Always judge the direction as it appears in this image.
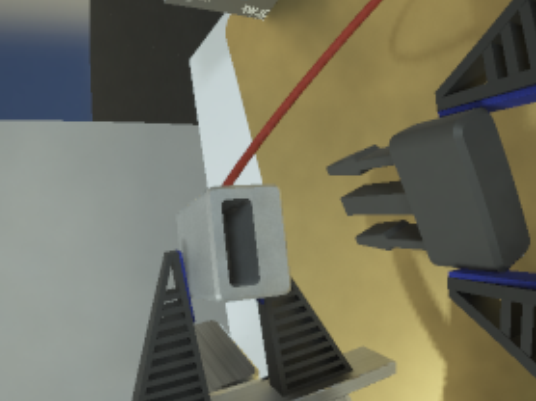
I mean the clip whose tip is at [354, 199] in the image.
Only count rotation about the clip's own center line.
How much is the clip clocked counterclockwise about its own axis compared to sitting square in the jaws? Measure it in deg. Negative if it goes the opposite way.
+22
